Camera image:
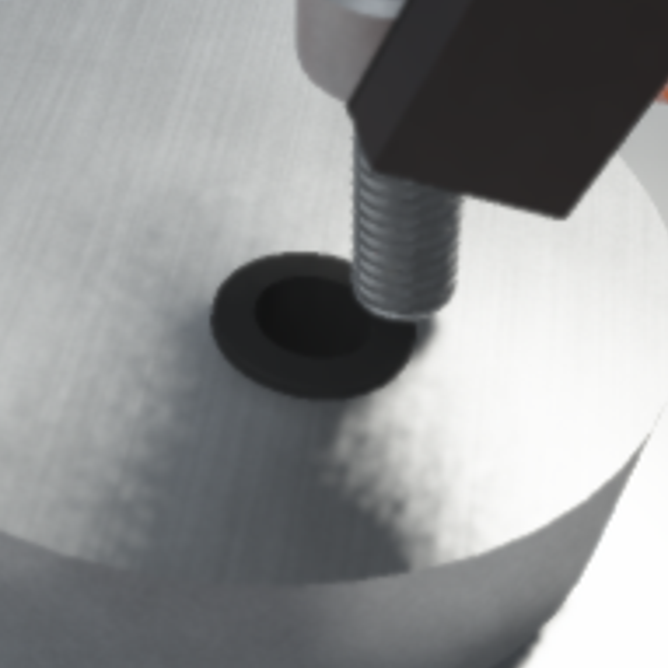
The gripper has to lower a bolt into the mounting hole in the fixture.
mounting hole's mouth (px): (314, 316)
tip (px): (404, 286)
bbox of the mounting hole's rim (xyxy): [254, 276, 374, 358]
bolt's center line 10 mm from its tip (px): (407, 218)
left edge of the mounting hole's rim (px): (255, 303)
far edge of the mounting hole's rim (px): (324, 277)
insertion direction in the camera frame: [-0.07, 0.64, 0.76]
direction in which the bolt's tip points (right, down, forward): [0.10, 0.62, 0.78]
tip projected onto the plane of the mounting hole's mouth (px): (402, 294)
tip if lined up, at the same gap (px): (316, 308)

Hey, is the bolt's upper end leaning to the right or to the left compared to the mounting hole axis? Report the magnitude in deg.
left, 9.0°

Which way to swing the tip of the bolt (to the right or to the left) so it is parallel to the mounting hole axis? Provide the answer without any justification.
left

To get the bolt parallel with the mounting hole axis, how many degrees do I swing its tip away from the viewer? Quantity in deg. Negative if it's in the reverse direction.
-3.8

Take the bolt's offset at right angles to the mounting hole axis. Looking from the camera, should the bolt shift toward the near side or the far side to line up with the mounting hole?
Near side

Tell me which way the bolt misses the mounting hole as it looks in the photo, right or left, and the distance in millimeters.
Right, 9.0 millimeters
